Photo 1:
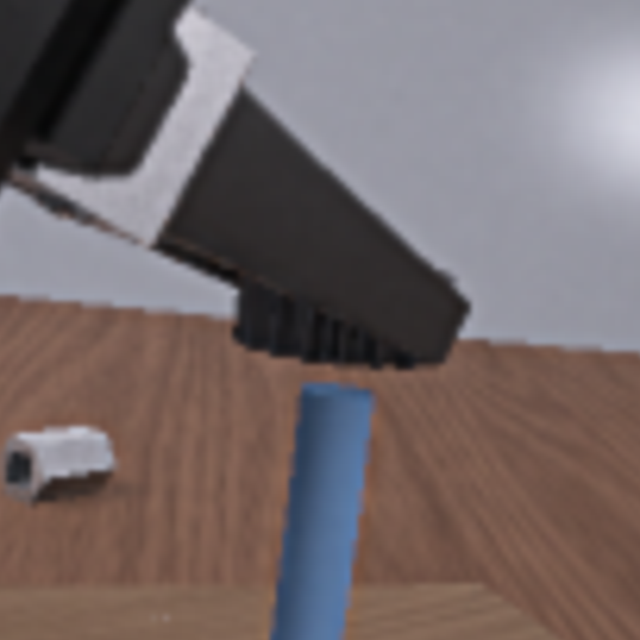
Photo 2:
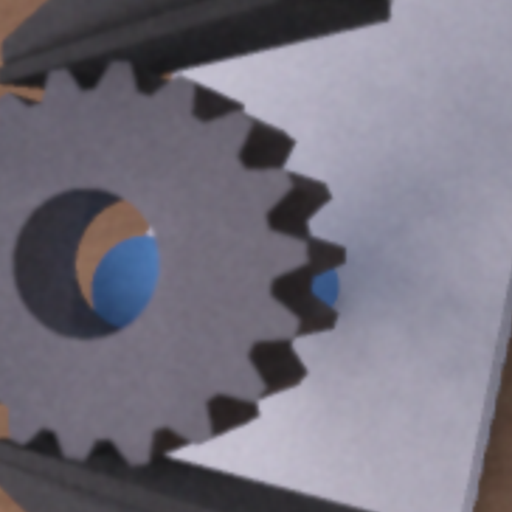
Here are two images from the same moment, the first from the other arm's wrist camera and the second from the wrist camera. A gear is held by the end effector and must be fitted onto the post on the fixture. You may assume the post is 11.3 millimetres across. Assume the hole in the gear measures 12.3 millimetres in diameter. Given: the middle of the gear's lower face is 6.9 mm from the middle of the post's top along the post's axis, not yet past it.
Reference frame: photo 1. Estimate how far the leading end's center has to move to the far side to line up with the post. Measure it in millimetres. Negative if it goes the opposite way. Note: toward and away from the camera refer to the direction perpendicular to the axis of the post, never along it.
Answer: 3.4
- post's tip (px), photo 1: (337, 390)
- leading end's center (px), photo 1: (339, 349)
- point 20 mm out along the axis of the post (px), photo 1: (351, 260)
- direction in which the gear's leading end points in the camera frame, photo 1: [-0.09, 0.99, 0.07]
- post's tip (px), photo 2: (146, 292)
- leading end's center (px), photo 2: (140, 264)
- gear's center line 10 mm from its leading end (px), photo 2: (94, 264)
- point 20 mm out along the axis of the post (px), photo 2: (54, 296)
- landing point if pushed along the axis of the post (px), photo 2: (167, 265)
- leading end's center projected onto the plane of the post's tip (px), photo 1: (334, 394)
